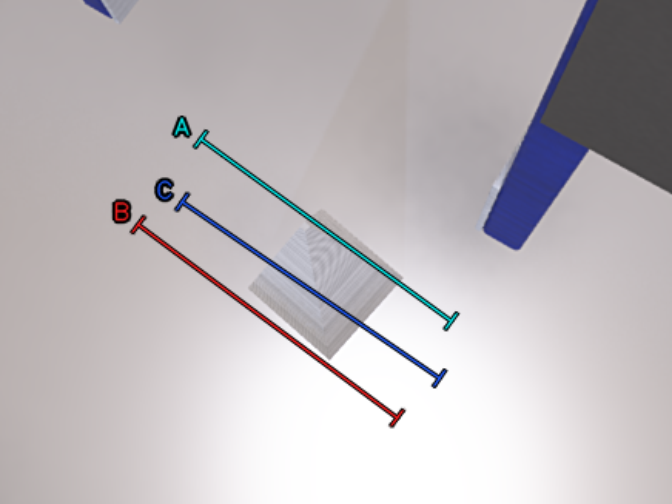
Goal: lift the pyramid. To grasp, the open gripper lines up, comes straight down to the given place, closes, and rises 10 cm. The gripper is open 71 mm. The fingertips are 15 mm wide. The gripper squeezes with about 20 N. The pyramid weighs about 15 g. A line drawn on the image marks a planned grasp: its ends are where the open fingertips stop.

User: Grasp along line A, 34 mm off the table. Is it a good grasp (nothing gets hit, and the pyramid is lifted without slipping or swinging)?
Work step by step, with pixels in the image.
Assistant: Open fingertips: [200, 139] and [451, 321]
Way in: clear.
The fingers overlap it by 21 mm from their tips.
Width at the pads: 11 mm
Once gripped, the pads press on it about 15° from head-on.
Weight: about 15 g
Center of mass: [321, 271], 2 mm horizontally from the middle of where it's gripped
The pads can hold that.
Answer: Yes.
